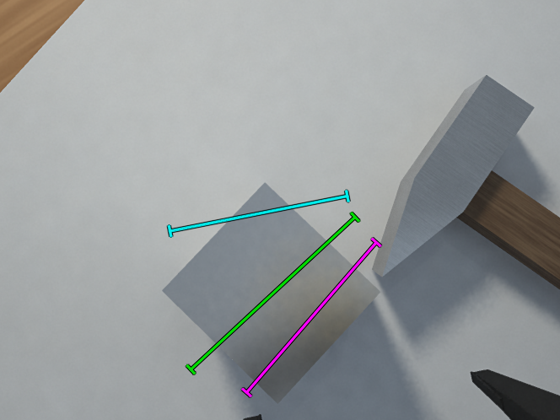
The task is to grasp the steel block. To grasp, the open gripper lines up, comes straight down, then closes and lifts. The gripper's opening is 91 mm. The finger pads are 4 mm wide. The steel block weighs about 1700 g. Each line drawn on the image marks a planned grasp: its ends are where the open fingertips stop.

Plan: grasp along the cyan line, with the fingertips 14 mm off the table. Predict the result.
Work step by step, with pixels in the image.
Open fingertips: [170, 231] and [347, 196]
Way in: clear.
The fingers overlap it by 38 mm from their tips.
They meet a corner or a slope.
That's too steep for friction to hold.
Answer: It slips out as the fingers close.
